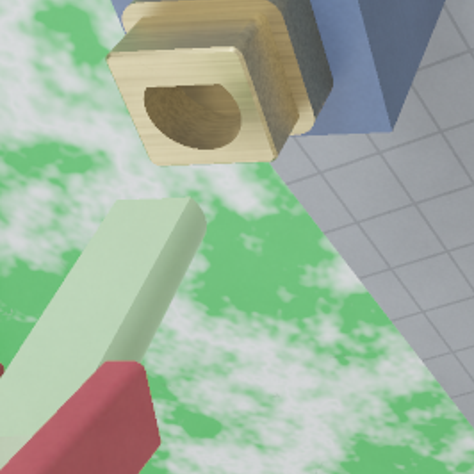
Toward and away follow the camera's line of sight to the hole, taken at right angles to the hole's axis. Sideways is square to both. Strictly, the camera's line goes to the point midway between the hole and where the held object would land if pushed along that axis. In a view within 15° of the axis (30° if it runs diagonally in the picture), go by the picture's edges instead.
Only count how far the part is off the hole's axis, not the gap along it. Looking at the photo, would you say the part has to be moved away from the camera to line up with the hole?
No
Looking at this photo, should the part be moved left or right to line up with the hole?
It should be moved left.
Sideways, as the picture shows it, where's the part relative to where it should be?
Too far right
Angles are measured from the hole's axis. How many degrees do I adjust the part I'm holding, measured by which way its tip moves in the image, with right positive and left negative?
2.3°
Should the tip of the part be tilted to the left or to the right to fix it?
The tip should be tilted to the right.
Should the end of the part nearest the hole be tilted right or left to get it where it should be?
right
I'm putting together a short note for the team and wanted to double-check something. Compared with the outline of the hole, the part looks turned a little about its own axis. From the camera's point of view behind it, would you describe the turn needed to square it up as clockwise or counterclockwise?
Counterclockwise
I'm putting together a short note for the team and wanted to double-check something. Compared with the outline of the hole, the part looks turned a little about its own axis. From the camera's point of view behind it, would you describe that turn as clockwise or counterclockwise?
Clockwise
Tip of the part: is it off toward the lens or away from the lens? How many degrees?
Away from the lens, 4.0°
